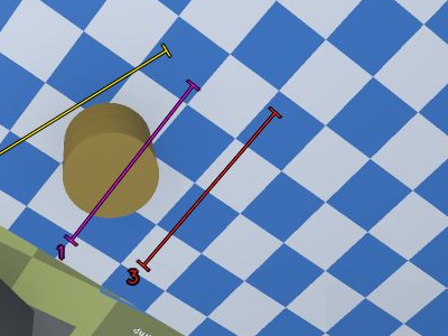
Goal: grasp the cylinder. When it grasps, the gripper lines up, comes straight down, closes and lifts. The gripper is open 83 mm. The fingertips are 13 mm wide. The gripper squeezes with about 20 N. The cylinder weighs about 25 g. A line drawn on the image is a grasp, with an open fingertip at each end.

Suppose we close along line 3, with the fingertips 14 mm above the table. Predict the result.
The fingers miss it, and close on air.
